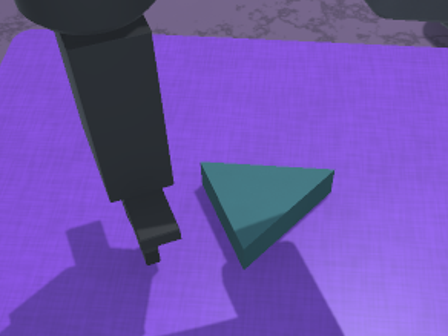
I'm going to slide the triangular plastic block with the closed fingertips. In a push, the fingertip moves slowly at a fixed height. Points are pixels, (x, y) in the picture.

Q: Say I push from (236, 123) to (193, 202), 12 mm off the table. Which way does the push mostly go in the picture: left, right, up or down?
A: down

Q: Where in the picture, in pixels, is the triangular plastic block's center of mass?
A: (259, 203)

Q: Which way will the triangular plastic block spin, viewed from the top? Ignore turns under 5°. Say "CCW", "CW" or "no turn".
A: CCW
